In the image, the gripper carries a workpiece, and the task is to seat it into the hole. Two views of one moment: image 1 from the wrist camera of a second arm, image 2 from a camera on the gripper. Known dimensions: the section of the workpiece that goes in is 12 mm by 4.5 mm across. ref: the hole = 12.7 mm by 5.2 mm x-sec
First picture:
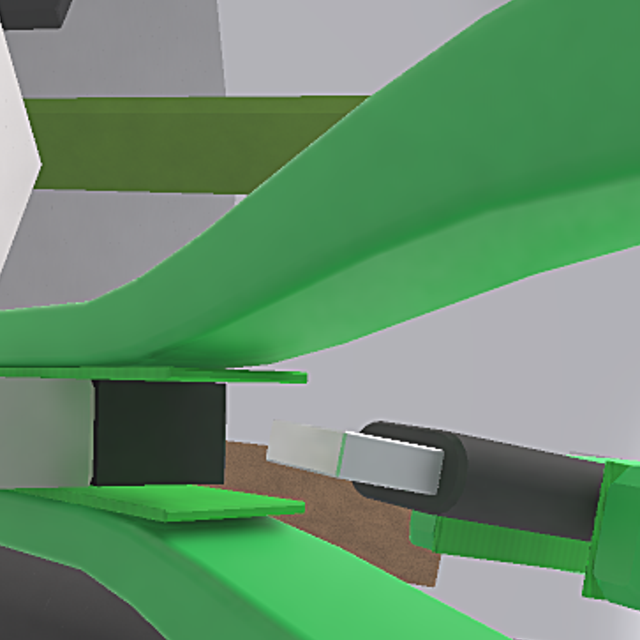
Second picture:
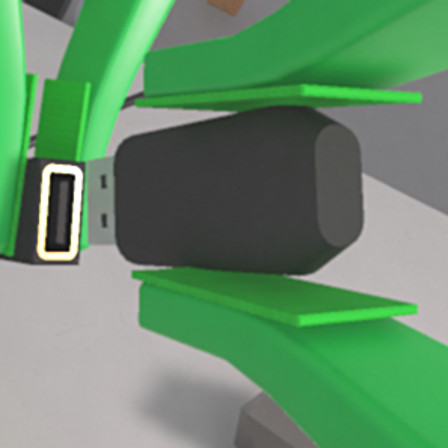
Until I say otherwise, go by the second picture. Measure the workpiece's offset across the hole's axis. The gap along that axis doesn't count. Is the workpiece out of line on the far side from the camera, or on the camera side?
On the camera side, 1.6 mm.
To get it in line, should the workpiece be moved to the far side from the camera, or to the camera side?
To the far side from the camera, 1.6 mm.
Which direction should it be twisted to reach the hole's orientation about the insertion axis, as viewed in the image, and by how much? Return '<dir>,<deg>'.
clockwise,4
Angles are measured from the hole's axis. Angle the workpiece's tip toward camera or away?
toward
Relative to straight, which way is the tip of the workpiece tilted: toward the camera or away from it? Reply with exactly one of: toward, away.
away
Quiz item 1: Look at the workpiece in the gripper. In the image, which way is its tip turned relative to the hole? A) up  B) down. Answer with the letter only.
B
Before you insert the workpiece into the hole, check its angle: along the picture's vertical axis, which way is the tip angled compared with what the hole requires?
Down
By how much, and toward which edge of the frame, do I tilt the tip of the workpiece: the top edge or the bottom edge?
3° toward the top edge
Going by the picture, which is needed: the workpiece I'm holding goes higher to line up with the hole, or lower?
lower
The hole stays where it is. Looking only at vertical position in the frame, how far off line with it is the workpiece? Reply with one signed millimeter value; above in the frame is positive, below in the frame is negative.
+1.9 mm
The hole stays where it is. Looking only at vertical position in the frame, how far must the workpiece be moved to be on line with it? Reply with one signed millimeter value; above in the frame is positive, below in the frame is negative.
-1.9 mm
